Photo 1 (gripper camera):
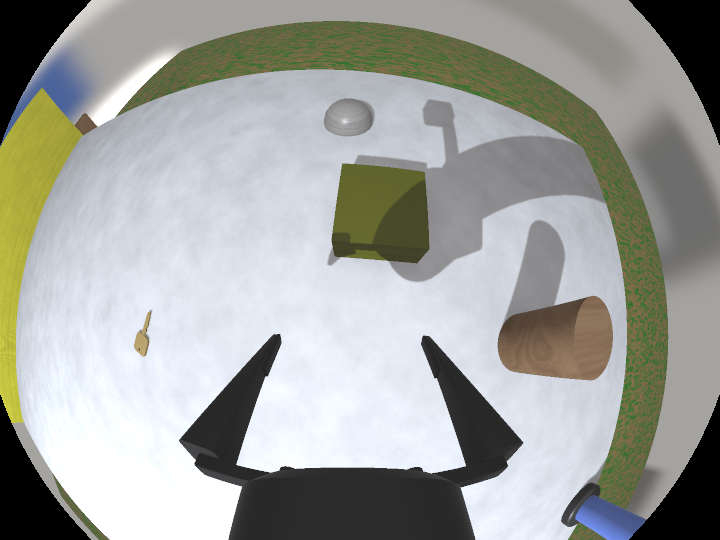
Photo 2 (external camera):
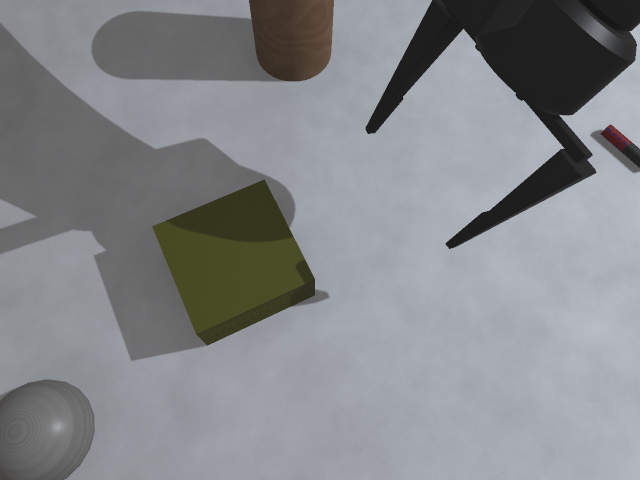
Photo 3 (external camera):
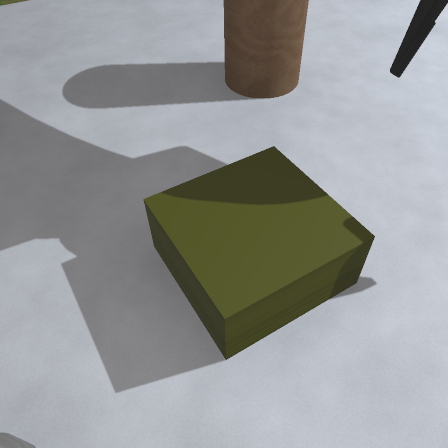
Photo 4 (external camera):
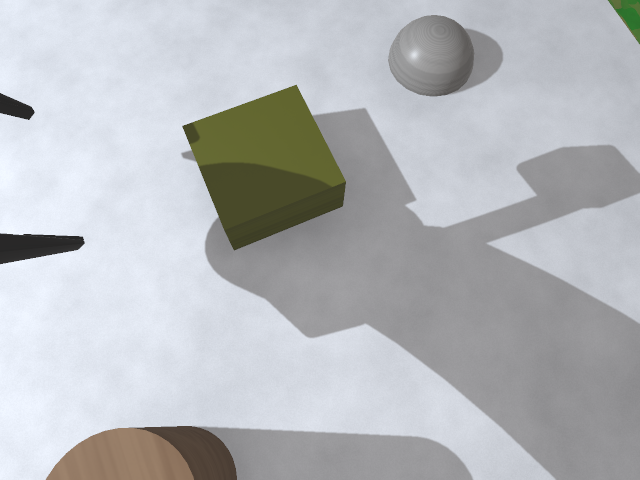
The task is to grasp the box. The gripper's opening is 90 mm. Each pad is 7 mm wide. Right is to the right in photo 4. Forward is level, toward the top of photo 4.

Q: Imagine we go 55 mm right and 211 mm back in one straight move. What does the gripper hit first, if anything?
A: The cylinder
